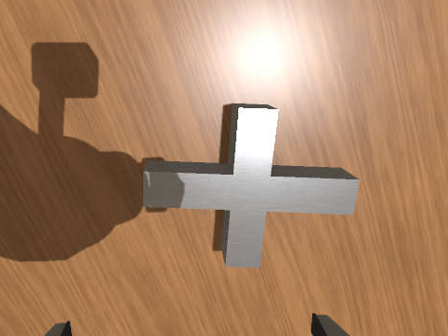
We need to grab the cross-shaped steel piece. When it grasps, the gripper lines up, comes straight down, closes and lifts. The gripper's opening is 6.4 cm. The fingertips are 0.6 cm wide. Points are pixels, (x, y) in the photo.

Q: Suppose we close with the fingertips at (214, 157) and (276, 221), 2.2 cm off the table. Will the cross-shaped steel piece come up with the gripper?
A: Yes
